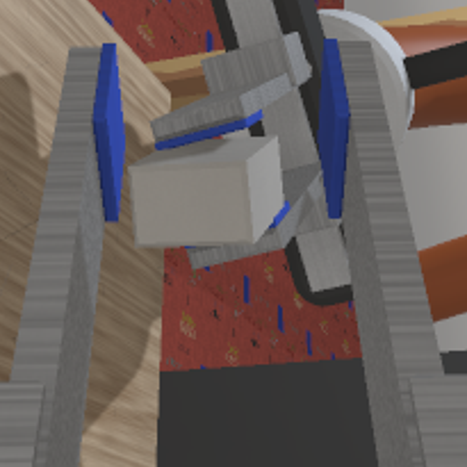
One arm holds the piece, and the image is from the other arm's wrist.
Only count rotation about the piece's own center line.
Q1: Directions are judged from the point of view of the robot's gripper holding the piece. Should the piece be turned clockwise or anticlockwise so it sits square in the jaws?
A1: clockwise

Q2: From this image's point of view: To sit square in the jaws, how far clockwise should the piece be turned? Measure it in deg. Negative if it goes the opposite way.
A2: -11
